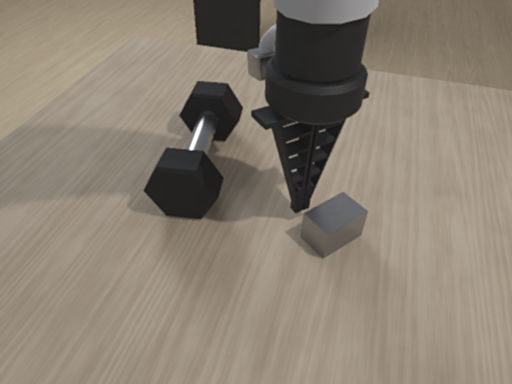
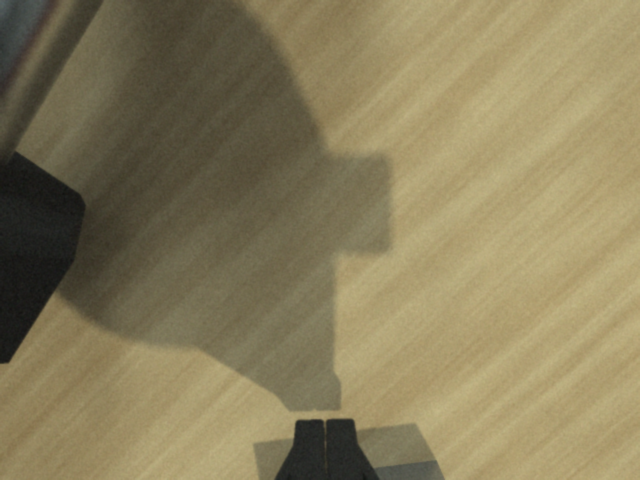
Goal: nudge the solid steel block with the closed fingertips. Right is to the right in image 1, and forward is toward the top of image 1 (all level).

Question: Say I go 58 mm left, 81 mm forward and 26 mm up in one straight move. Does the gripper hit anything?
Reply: No.
